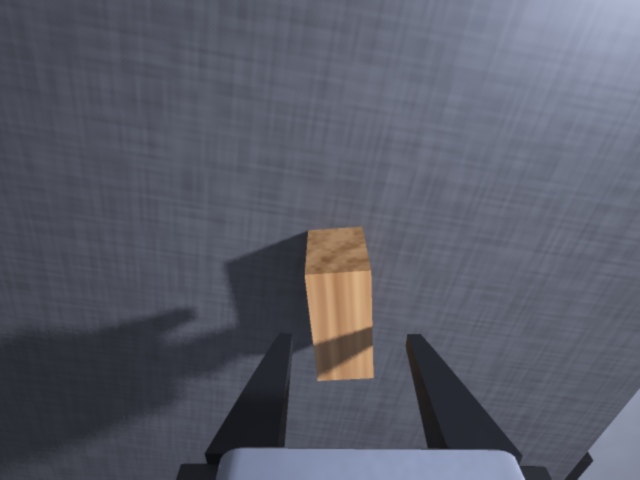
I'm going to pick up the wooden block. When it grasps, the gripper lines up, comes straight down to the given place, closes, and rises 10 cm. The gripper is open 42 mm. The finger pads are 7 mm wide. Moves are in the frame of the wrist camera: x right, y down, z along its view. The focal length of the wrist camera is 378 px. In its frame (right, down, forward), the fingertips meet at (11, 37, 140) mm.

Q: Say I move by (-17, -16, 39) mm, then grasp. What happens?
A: A finger hits the wooden block on the way in.
